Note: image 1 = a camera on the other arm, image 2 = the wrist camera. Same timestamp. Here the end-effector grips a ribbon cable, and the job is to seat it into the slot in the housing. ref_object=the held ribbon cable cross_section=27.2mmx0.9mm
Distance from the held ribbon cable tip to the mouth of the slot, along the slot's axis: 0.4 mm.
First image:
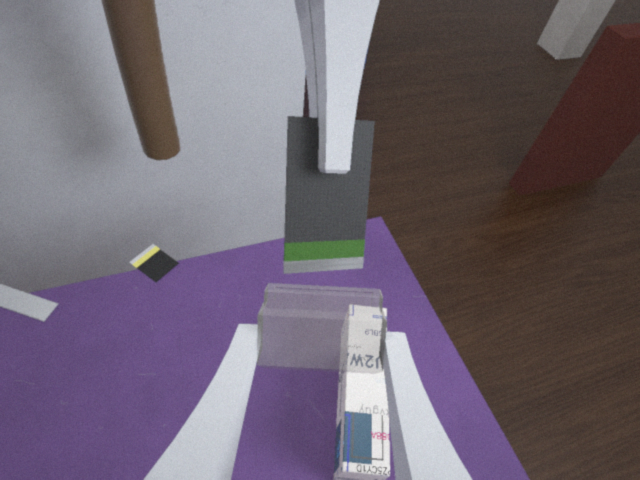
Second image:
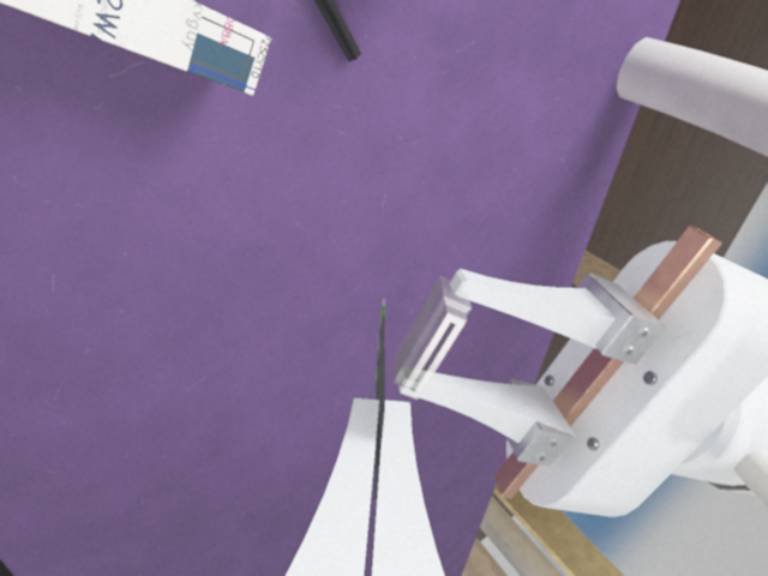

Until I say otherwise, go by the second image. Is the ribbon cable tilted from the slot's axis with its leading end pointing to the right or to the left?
Left
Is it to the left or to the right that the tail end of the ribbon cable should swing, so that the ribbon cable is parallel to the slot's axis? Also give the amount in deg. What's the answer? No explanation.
3° left
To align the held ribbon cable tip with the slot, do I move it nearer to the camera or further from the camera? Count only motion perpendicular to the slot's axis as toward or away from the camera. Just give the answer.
Further
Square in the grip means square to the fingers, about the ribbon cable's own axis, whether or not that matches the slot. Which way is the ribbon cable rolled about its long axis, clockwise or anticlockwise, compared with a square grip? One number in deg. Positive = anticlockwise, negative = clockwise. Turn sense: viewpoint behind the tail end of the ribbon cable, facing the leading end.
0
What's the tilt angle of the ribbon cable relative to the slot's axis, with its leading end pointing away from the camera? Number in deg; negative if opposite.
-1
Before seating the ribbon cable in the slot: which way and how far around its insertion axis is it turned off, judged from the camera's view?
counterclockwise 21°
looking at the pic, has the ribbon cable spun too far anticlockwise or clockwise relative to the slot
anticlockwise
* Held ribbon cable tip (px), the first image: x=324, y=270
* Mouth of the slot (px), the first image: x=323, y=289
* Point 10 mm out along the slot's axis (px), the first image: x=325, y=255
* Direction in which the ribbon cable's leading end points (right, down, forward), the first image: [-0.05, 0.96, 0.27]
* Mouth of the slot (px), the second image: x=431, y=358
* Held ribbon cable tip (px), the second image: x=380, y=338
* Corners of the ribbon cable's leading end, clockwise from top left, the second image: x=381, y=299, x=385, y=299, x=378, y=374, x=375, y=374
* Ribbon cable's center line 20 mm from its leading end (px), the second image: x=379, y=379
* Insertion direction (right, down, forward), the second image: [0.03, -0.44, 0.90]
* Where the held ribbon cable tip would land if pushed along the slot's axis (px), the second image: x=380, y=337
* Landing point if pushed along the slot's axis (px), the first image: x=324, y=271
